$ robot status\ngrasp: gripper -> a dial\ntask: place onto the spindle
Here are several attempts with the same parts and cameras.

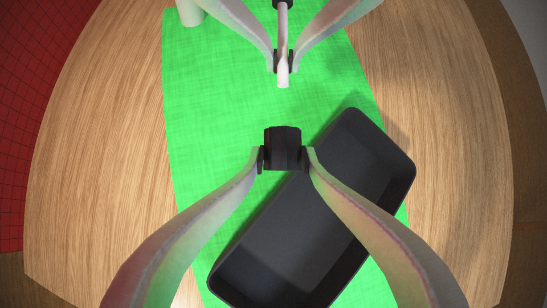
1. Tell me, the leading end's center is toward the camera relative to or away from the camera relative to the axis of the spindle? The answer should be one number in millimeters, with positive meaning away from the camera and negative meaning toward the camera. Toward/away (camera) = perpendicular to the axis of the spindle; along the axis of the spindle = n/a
0

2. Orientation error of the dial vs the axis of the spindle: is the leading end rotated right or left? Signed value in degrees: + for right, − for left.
0

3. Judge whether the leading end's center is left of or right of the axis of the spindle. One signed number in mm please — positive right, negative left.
0

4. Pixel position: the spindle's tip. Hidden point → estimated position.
(282, 85)

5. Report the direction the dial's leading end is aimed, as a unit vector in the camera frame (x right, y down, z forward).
[0.01, -1.00, 0.10]

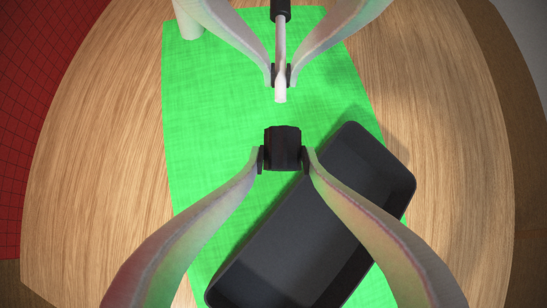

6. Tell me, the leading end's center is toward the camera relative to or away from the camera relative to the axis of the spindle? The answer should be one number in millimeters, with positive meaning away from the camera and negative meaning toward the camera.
+1

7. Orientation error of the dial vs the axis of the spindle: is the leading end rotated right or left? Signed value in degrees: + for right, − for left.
0

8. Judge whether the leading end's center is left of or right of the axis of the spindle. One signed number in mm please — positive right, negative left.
+1

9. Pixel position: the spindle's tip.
(280, 100)

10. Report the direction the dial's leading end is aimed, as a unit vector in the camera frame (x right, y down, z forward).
[0.01, -0.99, 0.13]

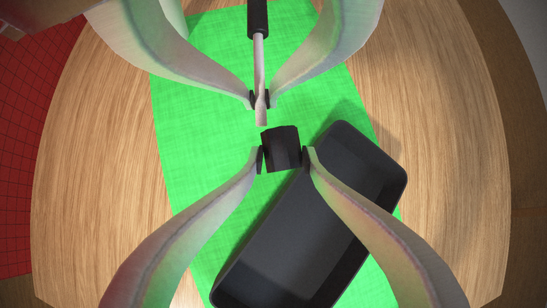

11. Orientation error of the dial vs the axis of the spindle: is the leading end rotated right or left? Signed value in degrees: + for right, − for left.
-7

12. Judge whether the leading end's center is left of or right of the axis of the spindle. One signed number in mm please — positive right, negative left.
+9

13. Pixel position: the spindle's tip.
(261, 125)

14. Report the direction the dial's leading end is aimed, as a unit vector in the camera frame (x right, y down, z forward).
[-0.17, -0.98, 0.08]

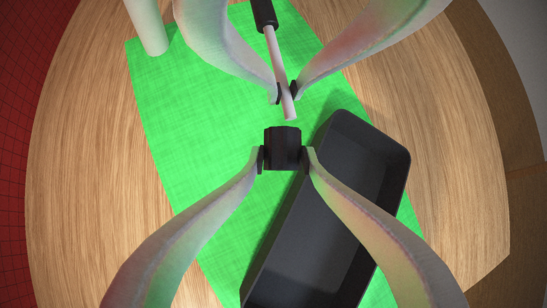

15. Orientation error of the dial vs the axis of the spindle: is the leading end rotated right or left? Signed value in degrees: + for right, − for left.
+13

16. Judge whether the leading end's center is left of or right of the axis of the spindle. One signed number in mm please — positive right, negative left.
-5

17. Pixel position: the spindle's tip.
(291, 118)

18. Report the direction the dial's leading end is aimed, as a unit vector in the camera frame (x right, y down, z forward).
[0.01, -1.00, 0.10]

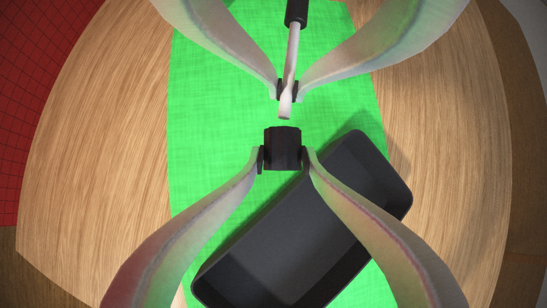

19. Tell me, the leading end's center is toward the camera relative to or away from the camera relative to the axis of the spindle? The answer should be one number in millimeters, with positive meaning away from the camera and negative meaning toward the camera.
+2

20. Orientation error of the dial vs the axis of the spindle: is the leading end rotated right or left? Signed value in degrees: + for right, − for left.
-7

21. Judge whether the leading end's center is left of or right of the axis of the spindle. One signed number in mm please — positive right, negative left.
0

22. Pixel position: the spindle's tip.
(283, 118)

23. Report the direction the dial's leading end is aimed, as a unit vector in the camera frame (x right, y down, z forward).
[0.01, -1.00, 0.10]

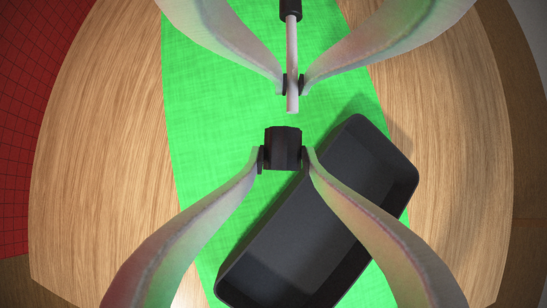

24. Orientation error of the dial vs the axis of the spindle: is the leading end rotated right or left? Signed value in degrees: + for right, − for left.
+2

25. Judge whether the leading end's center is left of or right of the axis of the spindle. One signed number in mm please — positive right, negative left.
-5

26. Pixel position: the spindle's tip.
(292, 112)

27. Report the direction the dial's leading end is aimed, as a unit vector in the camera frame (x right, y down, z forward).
[0.04, -1.00, 0.09]

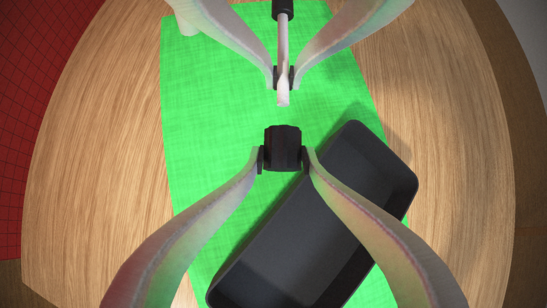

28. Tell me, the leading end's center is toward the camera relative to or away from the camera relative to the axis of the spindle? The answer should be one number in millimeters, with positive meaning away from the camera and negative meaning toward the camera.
+5

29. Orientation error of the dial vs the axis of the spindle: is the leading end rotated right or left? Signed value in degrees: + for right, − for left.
+1

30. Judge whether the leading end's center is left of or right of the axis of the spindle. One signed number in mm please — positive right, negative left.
0

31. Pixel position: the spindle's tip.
(283, 104)

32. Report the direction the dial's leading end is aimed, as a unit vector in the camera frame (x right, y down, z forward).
[0.03, -0.98, 0.18]

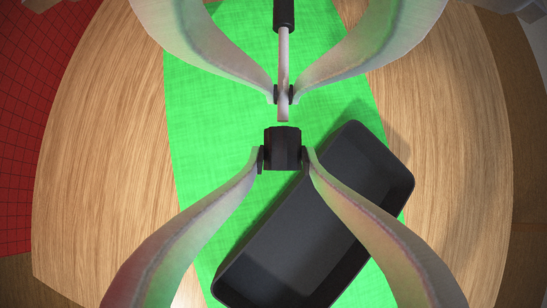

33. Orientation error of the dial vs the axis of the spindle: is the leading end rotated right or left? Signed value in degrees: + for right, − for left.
-1

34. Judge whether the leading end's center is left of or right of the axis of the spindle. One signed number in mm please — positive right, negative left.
0

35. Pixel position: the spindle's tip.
(282, 121)

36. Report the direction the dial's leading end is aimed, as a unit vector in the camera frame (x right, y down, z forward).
[0.01, -1.00, 0.10]
